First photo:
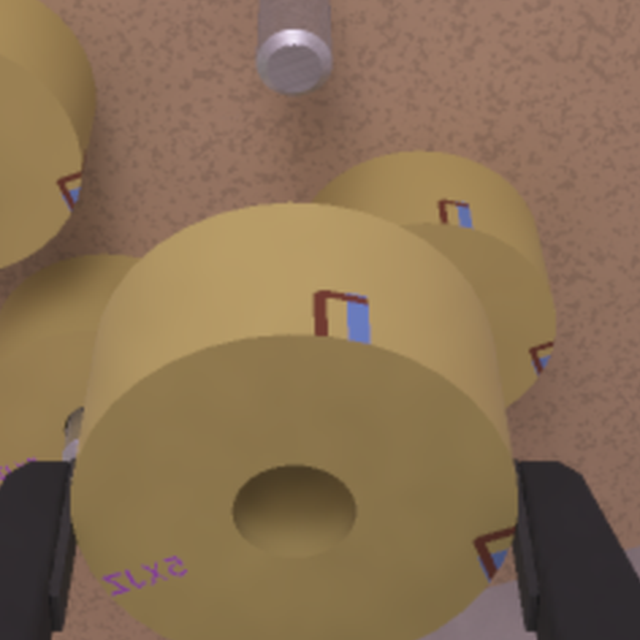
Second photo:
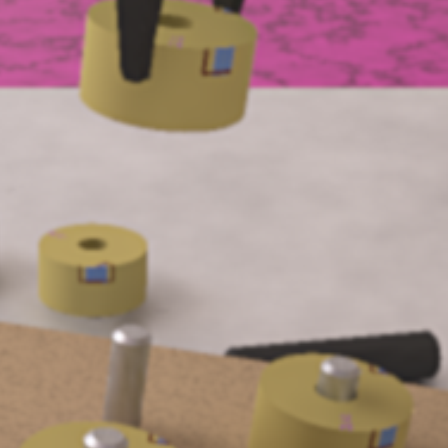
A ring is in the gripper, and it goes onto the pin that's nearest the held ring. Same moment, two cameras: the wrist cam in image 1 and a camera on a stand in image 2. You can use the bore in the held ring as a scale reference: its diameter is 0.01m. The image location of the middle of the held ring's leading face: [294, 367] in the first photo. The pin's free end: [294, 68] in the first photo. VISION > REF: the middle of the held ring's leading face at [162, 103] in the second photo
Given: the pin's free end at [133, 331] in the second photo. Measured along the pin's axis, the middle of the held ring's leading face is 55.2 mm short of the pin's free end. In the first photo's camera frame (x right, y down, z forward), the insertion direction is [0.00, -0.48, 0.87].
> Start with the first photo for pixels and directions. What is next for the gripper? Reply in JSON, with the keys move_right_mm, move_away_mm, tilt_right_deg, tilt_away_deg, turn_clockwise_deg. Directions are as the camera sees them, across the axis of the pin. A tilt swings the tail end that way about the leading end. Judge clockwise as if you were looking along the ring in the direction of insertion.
{"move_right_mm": 0.0, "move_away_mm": 0.2, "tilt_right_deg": 0, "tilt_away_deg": 0, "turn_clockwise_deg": 0}
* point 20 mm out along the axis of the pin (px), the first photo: [294, 158]
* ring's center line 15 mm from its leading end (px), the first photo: [294, 486]
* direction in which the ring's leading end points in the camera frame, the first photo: [0.00, -0.48, 0.88]
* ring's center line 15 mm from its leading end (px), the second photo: [170, 35]
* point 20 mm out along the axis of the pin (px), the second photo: [143, 252]
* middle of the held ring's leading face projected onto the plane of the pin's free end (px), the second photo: [132, 331]
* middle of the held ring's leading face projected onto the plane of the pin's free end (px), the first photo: [294, 66]
